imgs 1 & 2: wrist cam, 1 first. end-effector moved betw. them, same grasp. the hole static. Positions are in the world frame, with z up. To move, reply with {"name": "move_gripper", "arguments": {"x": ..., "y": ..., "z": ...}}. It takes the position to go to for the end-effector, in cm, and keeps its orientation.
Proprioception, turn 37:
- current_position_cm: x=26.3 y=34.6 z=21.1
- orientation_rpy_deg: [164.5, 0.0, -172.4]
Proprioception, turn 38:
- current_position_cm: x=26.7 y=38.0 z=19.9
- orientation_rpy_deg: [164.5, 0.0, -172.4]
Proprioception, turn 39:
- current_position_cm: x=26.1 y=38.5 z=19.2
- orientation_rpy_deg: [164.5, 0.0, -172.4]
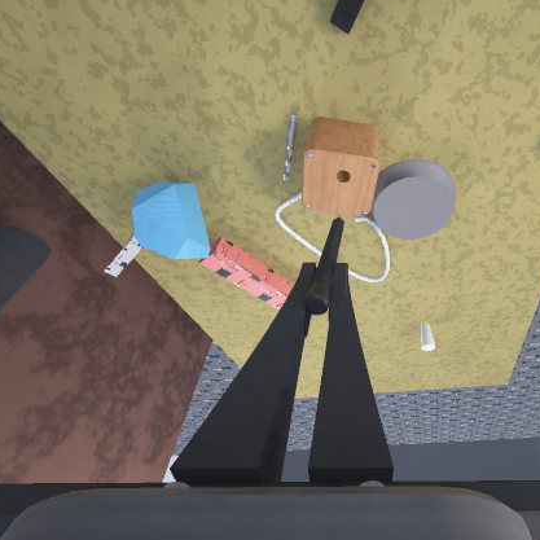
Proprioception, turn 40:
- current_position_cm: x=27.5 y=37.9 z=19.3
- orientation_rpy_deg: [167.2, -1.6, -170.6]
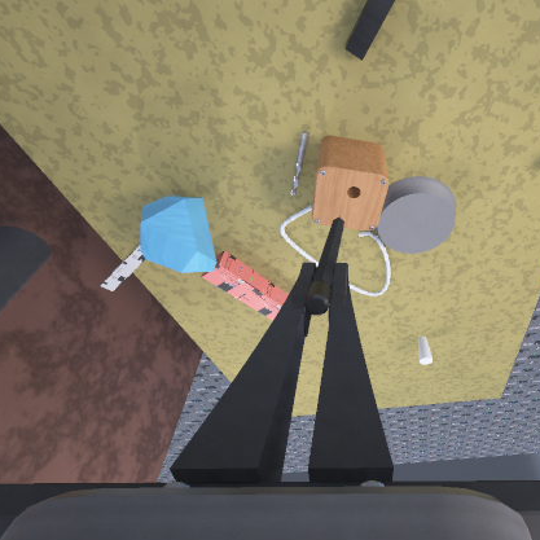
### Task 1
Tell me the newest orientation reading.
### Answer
[167.2, -1.6, -170.6]
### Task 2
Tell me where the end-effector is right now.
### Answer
x=27.5 y=37.9 z=19.3
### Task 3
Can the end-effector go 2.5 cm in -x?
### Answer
{"name": "move_gripper", "arguments": {"x": 25.0, "y": 37.9, "z": 19.3}}
